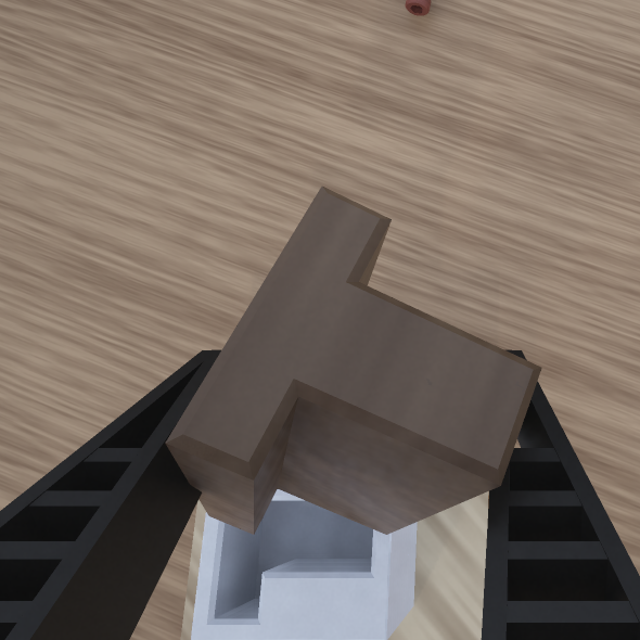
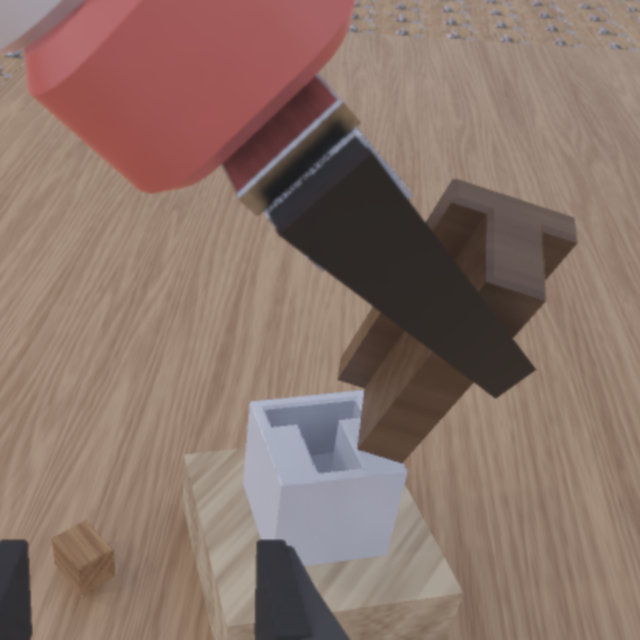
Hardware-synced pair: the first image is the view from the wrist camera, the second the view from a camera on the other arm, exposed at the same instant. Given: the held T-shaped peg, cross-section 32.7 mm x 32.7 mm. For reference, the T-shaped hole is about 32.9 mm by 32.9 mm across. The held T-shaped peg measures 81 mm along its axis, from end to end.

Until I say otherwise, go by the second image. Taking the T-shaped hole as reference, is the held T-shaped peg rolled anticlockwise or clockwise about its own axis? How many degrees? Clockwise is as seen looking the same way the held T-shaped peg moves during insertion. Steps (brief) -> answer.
Across its tip, its midline runs from (336, 401) to (427, 429)
Matched to the T-shaped hole, that would run from (337, 416) to (425, 415)
So it's rolled about 21° clockwise
Answer: 21° clockwise
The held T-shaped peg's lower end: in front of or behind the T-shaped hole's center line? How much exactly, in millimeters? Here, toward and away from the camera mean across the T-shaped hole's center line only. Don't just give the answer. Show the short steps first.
The second image: tip at (382, 415), T-shaped hole at (325, 434)
The first image: tip at (327, 469), T-shaped hole at (296, 536)
Let g be the gap along the axis, d the offset away from the second image's camera, and s the offset to the right in the second image
s ≈ 16.7 mm
In the second image it looks 8.8 mm out along the axis: 0.75 g + 0.66 d - 0.03 s = 8.8
In the first image it looks -10.9 mm across the axis (down is positive): -0.67 d - 0.74 s = -10.9
Solving: g = 14.3 mm, d = -2.2 mm
Answer: 2.2 mm in front
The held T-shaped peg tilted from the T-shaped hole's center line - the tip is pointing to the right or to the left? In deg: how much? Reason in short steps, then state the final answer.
Tip at (382, 415)
50 mm back along its center line: (456, 318)
If it were straight, that would be at (410, 280)
The difference has a component of 50.4 px to the right
At about 3.8 px/mm, that's 50.4 / 3.8 = 13.3 mm
Its rear end leans asin(13.3 / 50) = 15° that way, so its tip points to the left
Answer: 15° left
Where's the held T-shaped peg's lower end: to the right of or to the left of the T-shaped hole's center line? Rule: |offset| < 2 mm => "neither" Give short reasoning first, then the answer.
Tip at (382, 415), T-shaped hole at (325, 434)
Gap along the axis ≈ 14.3 mm
Pushed straight in, it lands at (375, 448)
Its miss has a component of 51.9 px to the right
Scale that way ≈ 3.11 px/mm
Offset = 51.9 / 3.11 = 16.7 mm
Answer: Right
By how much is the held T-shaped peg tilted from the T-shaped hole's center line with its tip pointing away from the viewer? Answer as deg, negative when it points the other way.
13
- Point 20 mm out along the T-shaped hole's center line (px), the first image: (265, 545)
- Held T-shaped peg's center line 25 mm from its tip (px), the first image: (340, 448)
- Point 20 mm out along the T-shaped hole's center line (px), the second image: (332, 387)
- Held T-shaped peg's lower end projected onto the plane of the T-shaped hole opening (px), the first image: (343, 469)
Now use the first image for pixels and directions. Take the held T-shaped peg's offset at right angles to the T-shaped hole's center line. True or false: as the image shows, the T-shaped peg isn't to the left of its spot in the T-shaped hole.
True
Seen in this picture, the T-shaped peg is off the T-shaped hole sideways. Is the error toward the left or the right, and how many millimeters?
Toward the right, 9.3 mm
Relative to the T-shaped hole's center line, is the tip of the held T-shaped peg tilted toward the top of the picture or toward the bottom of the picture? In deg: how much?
8° down
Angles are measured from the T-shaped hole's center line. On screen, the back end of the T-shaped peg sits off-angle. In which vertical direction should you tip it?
Down
